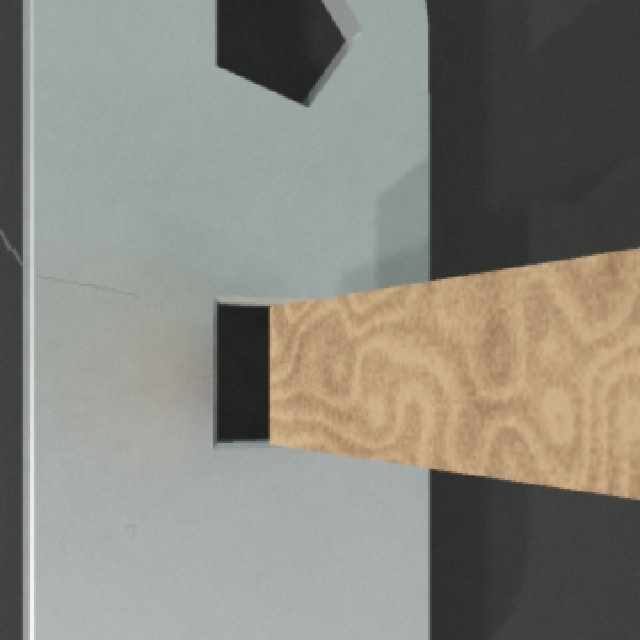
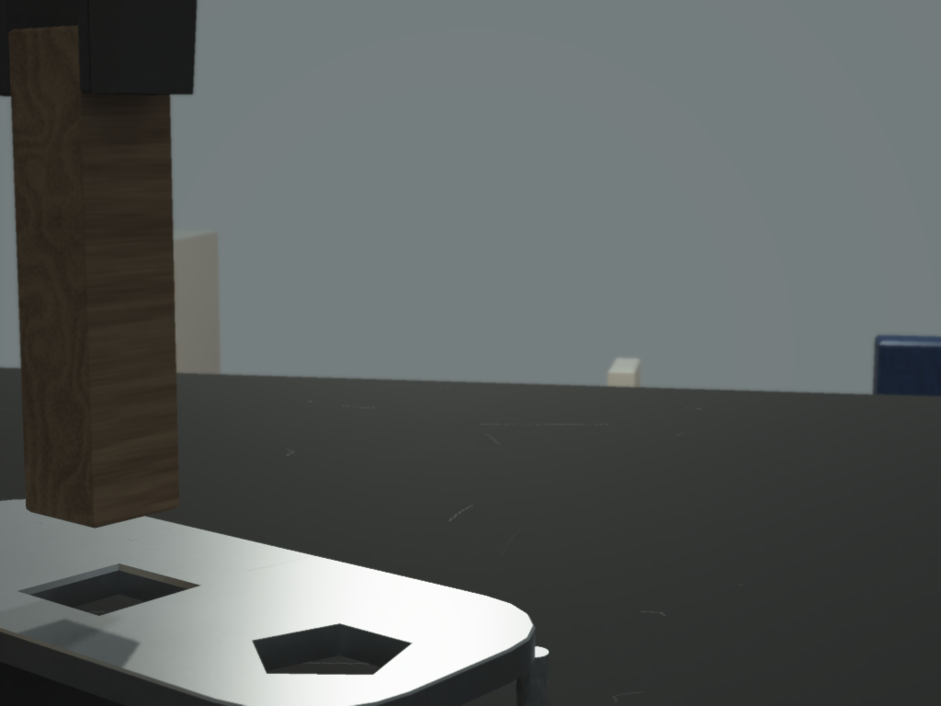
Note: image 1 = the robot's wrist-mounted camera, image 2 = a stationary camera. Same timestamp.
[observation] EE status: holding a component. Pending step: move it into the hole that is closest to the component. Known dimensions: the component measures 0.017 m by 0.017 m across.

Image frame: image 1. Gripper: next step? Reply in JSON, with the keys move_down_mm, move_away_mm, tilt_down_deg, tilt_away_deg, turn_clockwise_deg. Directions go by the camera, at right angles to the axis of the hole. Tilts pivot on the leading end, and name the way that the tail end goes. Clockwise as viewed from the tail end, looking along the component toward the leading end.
{"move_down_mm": -0.4, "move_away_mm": -0.5, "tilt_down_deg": 0, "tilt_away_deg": 0, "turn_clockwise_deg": 0}
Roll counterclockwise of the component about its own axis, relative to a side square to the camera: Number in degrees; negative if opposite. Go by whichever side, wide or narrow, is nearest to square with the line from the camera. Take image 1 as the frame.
0
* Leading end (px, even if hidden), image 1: [329, 375]
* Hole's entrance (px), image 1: [283, 372]
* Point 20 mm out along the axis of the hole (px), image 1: [353, 372]
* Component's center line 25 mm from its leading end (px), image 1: [441, 375]
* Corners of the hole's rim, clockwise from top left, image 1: [219, 302], [345, 305], [345, 439], [219, 442]
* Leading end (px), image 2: [103, 510]
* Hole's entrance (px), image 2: [109, 588]
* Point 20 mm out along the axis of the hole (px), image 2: [105, 466]
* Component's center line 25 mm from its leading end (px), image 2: [98, 355]
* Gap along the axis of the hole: 12.9 mm
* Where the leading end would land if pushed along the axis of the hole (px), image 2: [105, 588]
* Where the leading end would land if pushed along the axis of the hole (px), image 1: [286, 375]
